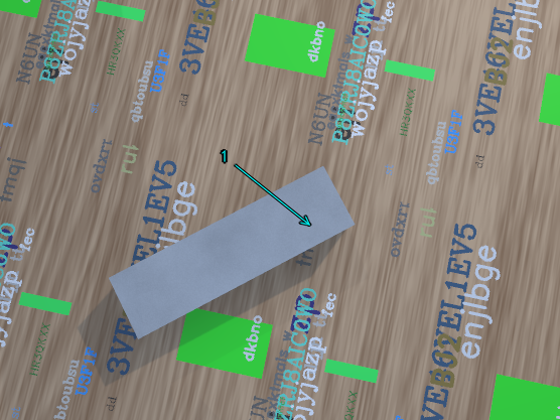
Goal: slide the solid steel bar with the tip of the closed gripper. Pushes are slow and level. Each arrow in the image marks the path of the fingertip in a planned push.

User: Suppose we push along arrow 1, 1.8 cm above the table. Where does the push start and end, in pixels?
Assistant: From [235, 165] to [309, 224]

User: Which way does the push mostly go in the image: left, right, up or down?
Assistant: right

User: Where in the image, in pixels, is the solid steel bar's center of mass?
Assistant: [235, 250]

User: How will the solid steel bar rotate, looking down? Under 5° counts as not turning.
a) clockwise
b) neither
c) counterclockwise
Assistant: a
